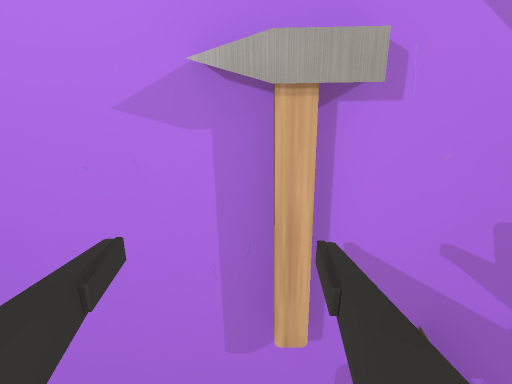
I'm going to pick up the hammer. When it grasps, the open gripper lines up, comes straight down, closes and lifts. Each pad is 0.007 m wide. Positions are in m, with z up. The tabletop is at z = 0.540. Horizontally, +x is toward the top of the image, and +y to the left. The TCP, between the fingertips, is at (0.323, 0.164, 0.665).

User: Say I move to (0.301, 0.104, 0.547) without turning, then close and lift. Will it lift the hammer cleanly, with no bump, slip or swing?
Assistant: No
